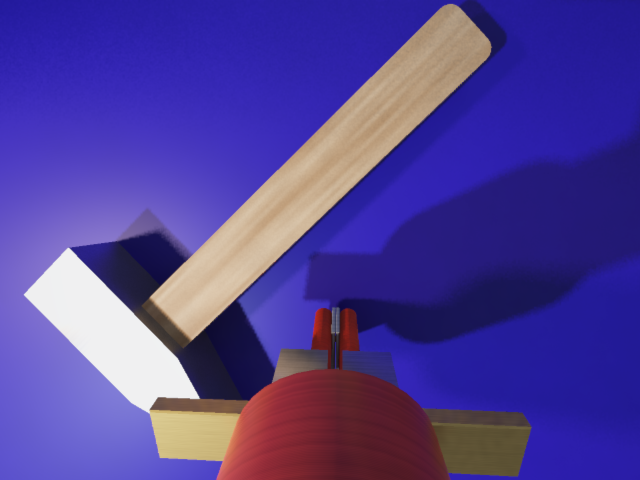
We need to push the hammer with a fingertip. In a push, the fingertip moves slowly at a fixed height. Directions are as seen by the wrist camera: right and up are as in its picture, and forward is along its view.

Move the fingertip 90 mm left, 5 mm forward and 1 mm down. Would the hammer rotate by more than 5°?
No.
